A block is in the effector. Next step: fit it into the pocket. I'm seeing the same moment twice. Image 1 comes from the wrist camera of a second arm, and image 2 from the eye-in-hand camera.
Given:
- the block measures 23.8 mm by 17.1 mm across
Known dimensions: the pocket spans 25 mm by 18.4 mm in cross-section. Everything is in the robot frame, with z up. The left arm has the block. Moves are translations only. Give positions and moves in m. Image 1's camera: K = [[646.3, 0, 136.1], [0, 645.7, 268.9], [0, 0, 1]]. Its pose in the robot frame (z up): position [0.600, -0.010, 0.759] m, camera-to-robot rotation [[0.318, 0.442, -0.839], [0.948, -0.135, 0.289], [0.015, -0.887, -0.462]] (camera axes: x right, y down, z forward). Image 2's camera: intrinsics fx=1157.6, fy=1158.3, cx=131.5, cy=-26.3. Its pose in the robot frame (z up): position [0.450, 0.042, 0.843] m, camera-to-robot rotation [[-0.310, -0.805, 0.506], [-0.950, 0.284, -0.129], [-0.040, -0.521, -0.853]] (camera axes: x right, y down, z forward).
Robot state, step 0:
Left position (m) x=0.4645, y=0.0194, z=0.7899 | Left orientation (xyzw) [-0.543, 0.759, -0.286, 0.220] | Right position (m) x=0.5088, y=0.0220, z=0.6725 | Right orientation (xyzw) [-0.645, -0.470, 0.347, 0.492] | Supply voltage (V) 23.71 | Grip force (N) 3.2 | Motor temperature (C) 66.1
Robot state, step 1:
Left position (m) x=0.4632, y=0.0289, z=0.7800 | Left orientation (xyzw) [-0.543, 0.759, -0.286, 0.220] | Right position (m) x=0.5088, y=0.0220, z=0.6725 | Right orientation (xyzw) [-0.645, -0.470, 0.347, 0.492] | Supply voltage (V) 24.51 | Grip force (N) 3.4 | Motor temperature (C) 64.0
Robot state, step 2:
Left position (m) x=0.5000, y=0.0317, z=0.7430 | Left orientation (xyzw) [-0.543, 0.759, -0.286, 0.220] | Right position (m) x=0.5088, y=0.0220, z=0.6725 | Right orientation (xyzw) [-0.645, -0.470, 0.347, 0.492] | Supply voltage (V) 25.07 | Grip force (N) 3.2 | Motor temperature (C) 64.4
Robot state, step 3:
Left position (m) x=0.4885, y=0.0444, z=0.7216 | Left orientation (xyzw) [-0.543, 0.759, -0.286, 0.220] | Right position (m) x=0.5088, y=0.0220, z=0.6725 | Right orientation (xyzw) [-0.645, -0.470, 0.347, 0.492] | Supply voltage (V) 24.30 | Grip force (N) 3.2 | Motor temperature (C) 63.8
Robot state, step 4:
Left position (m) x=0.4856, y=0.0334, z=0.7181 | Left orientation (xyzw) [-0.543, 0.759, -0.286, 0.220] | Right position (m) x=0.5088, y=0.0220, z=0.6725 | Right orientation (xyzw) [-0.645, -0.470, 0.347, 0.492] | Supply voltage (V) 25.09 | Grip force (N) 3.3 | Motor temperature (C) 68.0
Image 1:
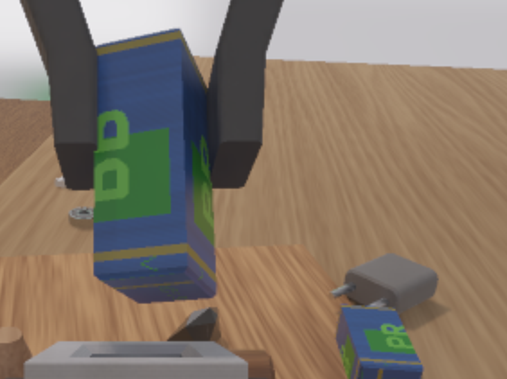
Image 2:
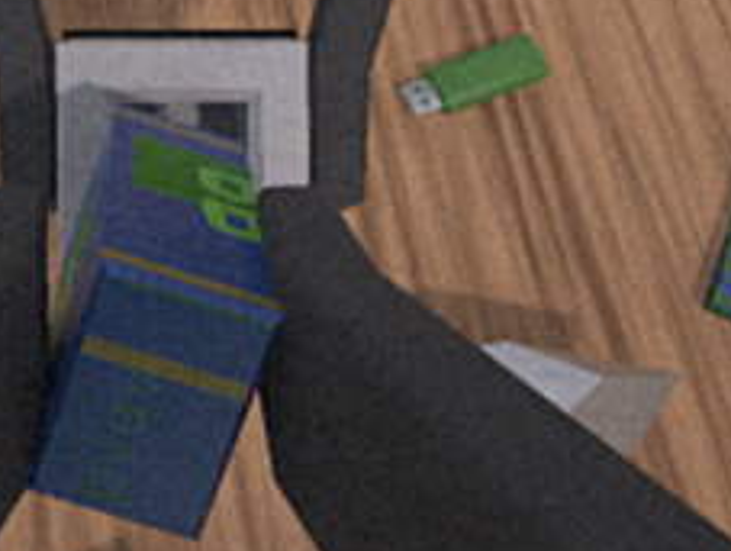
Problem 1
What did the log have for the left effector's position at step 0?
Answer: x=0.4645, y=0.0194, z=0.7899

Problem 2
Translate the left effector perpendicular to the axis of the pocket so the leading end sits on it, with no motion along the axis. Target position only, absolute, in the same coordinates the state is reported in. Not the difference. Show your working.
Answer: Now at x=0.4856, y=0.0334, z=0.7181
Move by x=-0.0018, y=-0.0040, z=-0.0003
x: 0.4856 - 0.0018 = 0.4838
y: 0.0334 - 0.0040 = 0.0294
z: 0.7181 - 0.0003 = 0.7178
Answer: x=0.4838, y=0.0294, z=0.7178

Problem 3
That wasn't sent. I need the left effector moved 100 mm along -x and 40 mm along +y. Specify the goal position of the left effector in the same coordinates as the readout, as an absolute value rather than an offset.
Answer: x=0.3856, y=0.0734, z=0.7181
